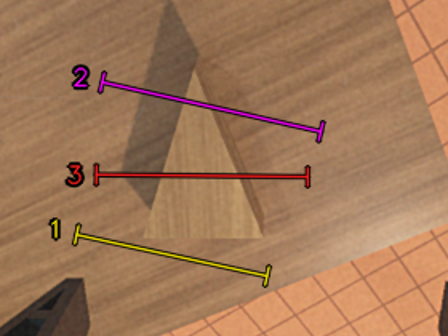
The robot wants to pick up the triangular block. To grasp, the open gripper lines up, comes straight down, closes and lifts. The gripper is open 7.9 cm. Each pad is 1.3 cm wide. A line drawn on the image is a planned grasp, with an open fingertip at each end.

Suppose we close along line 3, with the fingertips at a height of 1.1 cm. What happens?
It's held firmly, and lifts cleanly.
